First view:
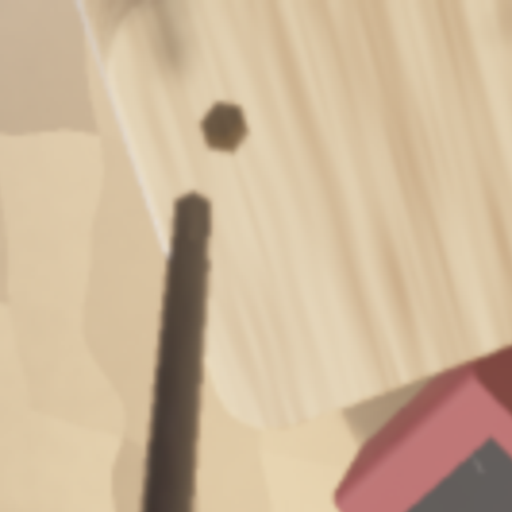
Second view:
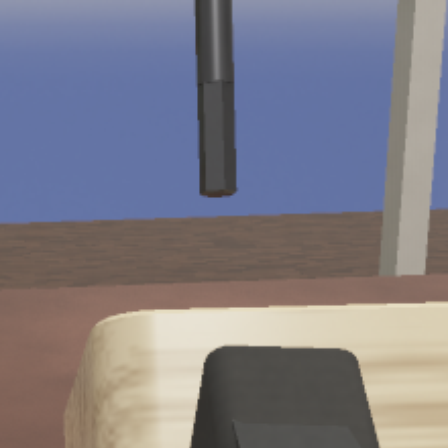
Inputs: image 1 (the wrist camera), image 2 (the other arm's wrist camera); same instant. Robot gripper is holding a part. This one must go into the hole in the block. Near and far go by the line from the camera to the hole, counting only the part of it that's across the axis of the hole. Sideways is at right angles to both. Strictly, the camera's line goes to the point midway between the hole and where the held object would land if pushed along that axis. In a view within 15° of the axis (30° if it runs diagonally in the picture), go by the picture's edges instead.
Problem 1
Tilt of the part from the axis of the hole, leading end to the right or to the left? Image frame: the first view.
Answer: Right
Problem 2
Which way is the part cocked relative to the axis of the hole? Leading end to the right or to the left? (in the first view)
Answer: Right
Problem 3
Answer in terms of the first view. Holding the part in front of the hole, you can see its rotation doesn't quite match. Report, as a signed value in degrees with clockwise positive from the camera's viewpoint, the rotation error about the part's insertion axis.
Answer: +20 degrees
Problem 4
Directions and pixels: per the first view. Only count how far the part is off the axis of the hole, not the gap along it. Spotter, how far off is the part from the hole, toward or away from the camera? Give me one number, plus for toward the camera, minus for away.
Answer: -0.9 mm
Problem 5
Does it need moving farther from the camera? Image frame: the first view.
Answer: No.
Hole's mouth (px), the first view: (225, 127)
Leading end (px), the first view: (193, 210)
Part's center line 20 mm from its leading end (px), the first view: (183, 321)
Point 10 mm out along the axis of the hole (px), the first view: (242, 166)
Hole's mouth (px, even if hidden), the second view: (204, 329)
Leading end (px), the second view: (218, 194)
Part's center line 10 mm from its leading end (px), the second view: (215, 85)
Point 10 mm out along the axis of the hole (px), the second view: (198, 226)
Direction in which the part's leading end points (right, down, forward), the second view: [0.03, 1.00, 0.01]
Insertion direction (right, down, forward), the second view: [0.04, 0.99, -0.16]
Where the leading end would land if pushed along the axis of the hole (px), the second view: (225, 315)
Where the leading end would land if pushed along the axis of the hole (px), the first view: (175, 163)
